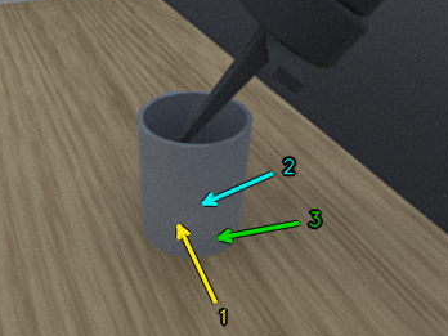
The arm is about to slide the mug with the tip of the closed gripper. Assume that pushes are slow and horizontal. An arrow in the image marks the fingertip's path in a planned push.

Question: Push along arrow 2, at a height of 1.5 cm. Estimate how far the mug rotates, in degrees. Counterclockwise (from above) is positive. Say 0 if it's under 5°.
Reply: -14
